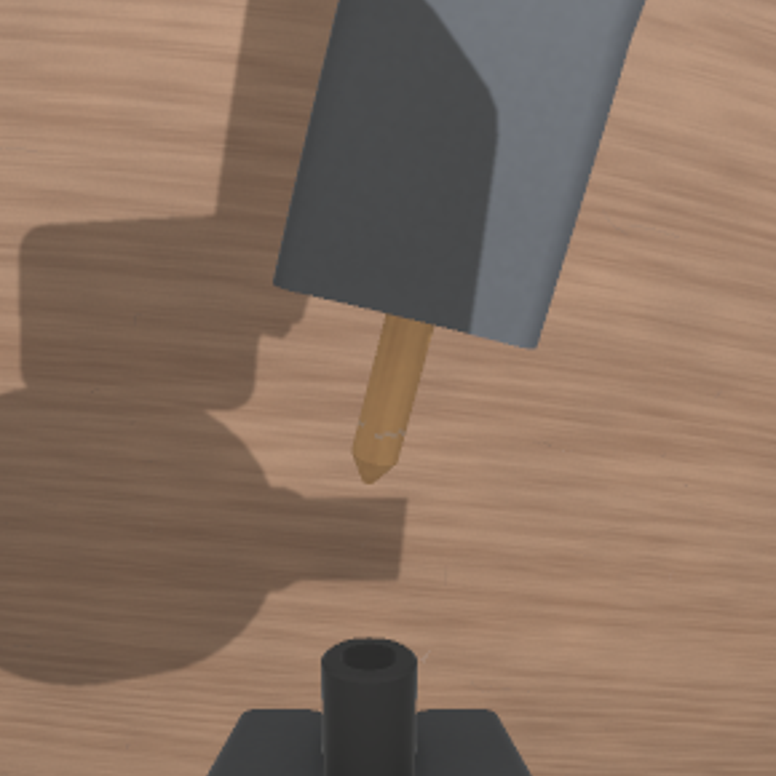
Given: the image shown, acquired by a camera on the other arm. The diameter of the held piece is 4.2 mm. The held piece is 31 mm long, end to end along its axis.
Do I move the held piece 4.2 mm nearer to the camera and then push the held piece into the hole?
No. Swing the held piece's rear end 14° to the left and 4° further from the camera, pivoting on its tip. Then make that move, and slide it straight in.
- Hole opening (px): (369, 656)
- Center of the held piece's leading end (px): (367, 482)
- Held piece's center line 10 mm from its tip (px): (395, 376)
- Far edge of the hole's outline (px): (369, 644)
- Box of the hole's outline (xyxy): [340, 644, 397, 669]
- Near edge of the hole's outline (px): (369, 670)
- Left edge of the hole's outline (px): (340, 656)
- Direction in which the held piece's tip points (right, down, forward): [-0.24, 0.87, 0.43]
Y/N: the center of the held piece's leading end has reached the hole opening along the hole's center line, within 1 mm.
No
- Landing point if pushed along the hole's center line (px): (367, 636)
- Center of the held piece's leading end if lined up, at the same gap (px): (369, 496)
